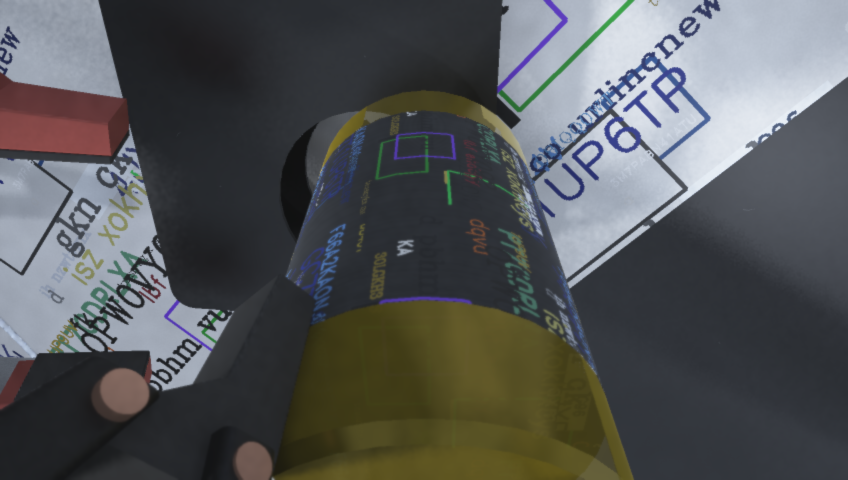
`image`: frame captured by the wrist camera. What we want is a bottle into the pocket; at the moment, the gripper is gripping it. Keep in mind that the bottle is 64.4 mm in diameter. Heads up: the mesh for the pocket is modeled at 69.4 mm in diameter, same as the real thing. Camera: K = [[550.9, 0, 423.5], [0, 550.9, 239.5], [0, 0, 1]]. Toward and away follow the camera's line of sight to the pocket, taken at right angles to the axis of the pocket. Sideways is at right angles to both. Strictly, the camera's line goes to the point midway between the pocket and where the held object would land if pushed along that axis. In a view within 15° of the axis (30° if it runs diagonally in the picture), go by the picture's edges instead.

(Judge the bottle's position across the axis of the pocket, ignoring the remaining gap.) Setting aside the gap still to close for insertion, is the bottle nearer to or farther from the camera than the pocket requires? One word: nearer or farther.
nearer

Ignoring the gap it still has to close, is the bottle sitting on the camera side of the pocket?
Yes

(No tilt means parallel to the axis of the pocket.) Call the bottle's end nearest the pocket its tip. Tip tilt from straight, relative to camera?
4.1° toward the camera.

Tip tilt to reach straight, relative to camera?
4.1° away from the camera.

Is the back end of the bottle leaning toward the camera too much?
No

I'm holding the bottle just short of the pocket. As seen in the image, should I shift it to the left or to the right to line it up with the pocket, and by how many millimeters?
To the left, 14 mm

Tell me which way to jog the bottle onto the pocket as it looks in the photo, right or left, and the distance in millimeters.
Left, 14 millimeters

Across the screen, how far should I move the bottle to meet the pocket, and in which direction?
14 mm to the left

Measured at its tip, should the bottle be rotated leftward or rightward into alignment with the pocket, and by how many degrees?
Rightward, 9.7°
